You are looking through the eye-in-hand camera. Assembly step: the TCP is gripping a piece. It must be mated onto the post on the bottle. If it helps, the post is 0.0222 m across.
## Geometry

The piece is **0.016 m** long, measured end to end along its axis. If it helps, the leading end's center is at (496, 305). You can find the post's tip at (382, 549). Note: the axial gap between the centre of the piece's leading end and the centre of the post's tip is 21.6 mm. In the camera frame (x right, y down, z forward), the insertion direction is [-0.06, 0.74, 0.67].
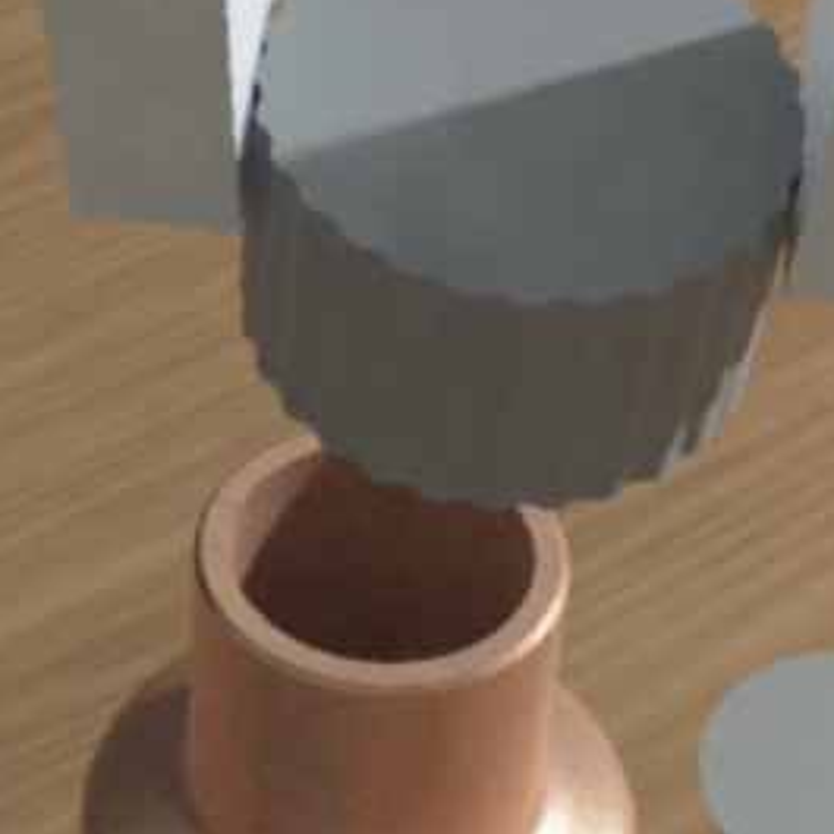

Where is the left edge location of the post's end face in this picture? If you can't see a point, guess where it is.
(202, 531)
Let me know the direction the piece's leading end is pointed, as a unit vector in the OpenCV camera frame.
[-0.08, 0.64, 0.77]
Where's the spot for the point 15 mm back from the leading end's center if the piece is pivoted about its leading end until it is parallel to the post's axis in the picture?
(522, 77)
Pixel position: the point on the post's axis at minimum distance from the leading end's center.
(406, 268)
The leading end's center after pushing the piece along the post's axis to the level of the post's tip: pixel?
(464, 587)
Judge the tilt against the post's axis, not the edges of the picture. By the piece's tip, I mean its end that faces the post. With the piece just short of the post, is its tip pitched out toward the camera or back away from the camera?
Back away from the camera
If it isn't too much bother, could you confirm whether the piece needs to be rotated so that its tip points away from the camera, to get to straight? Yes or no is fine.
No
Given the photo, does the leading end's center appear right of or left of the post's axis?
Right
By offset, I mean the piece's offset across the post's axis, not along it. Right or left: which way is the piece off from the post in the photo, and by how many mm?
Right, 5.0 mm
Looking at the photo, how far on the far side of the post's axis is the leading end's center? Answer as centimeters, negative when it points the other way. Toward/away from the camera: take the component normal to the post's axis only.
-0.24
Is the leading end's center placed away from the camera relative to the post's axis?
No
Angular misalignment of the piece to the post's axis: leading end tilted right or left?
Left
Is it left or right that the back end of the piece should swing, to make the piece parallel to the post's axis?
Left
